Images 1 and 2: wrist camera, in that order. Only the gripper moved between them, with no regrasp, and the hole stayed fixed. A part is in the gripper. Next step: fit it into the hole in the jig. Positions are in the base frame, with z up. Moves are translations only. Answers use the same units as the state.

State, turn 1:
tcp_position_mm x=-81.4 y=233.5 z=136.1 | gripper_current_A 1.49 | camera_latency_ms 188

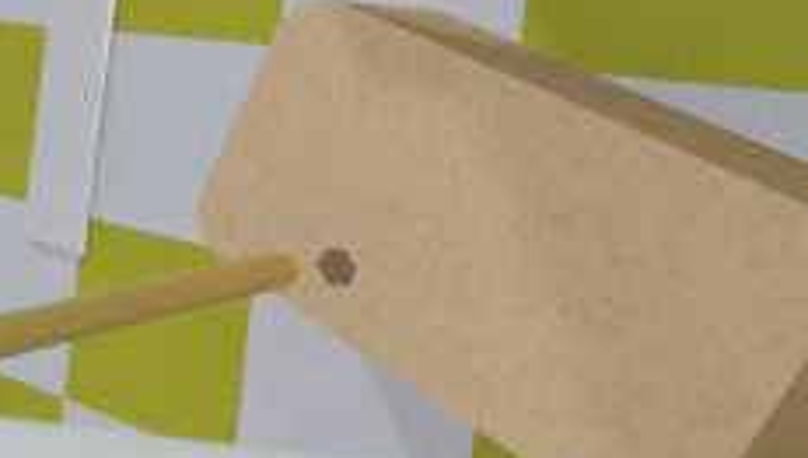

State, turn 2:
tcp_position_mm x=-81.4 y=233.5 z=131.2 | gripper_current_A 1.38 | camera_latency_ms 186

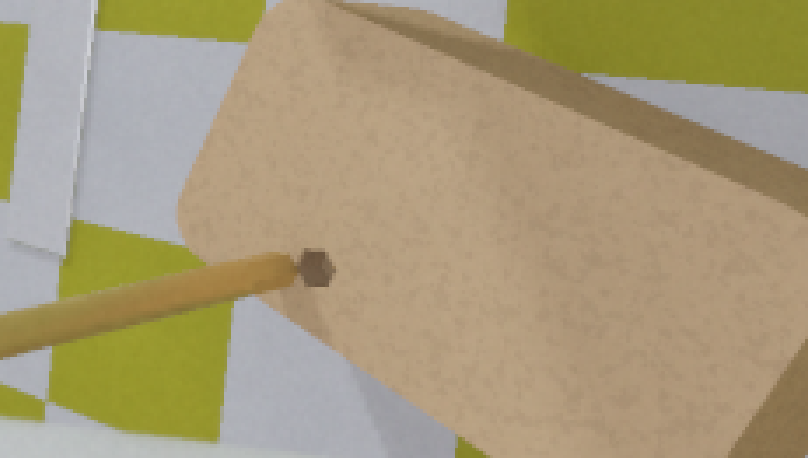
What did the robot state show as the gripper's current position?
x=-81.4 y=233.5 z=131.2
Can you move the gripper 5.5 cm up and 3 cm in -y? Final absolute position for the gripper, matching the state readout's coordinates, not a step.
x=-81.4 y=203.5 z=186.2
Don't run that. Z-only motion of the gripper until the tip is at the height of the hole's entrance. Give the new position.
x=-81.4 y=233.5 z=130.4
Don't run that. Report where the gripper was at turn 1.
x=-81.4 y=233.5 z=136.1
